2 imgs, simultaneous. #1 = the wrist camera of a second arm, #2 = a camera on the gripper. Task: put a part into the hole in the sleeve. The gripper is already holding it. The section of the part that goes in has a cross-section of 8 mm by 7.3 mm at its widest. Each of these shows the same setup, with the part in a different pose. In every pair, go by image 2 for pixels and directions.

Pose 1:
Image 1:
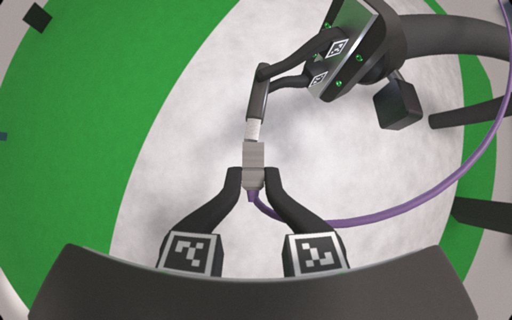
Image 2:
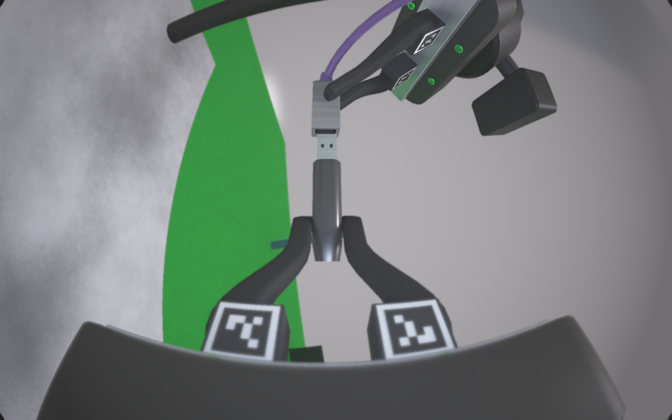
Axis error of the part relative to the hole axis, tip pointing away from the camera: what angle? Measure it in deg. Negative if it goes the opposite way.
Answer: 9
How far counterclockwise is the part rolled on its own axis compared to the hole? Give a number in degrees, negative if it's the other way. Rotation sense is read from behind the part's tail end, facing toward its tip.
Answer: 3
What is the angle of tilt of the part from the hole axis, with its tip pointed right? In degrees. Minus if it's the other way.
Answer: 0
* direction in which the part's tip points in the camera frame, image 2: [-0.01, -0.98, 0.20]
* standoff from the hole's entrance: 2 mm

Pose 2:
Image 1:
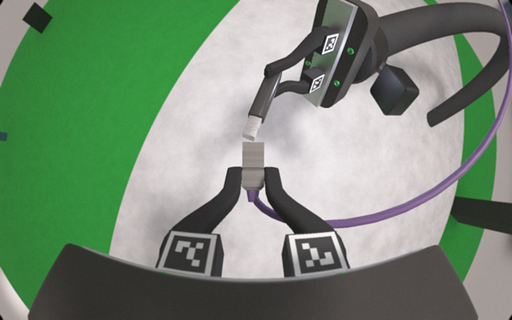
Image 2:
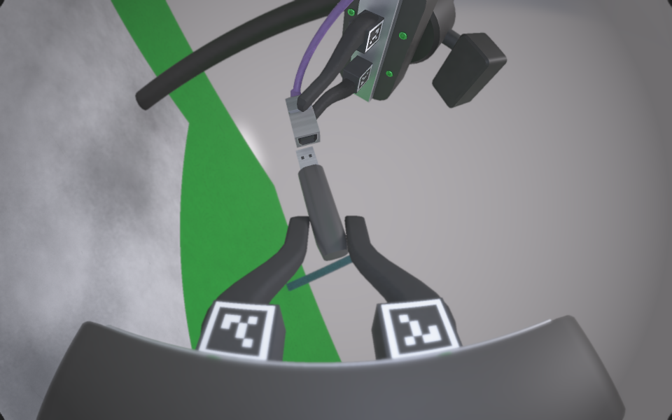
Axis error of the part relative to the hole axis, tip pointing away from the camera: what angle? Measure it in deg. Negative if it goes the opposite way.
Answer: 20
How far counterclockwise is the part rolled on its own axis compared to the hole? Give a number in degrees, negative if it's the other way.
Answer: 0
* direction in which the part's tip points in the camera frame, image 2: [-0.28, -0.83, 0.48]
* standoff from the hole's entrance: 5 mm

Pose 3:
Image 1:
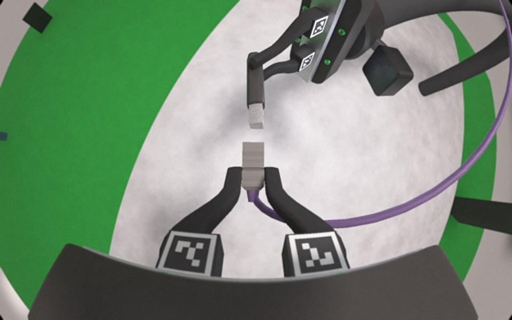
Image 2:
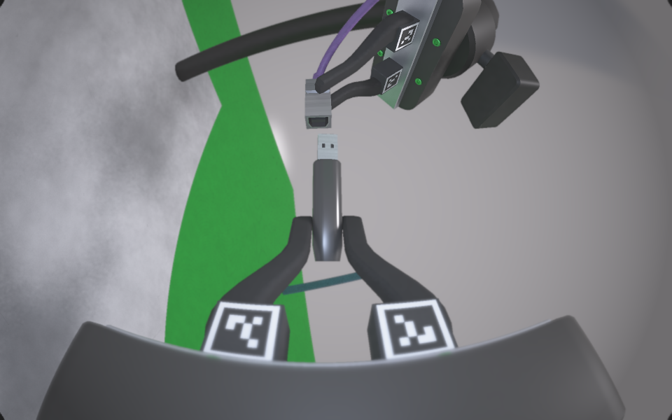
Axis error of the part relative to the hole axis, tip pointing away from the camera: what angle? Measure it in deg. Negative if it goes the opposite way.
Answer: -2
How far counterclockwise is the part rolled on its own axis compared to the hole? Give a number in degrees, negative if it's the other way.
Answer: -6
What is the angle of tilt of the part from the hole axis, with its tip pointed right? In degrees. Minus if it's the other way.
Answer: 2
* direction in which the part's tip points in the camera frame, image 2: [-0.01, -0.98, 0.20]
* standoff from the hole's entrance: 9 mm

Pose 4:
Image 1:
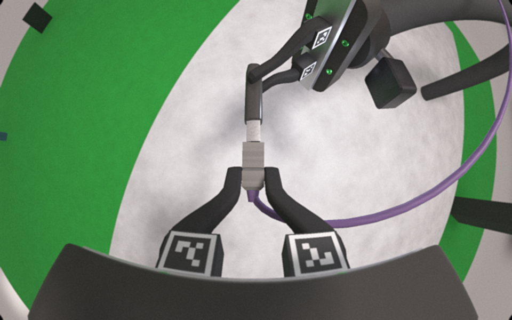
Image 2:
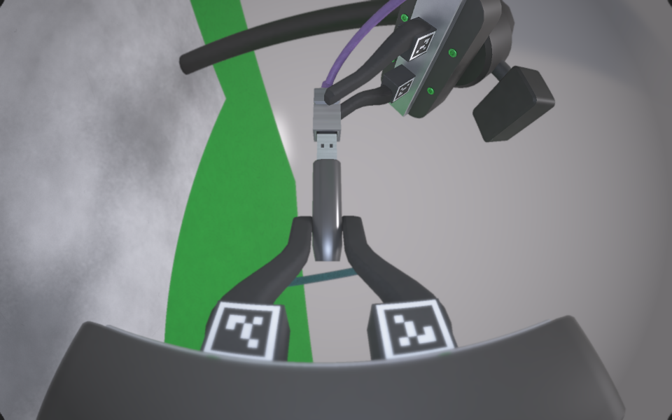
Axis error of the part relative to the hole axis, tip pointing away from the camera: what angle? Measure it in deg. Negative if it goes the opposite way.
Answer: 0
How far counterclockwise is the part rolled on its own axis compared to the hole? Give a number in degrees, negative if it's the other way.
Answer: 0
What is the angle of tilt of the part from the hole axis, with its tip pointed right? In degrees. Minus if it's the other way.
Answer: 0
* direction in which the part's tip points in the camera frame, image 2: [-0.01, -0.98, 0.20]
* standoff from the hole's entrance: 1 mm
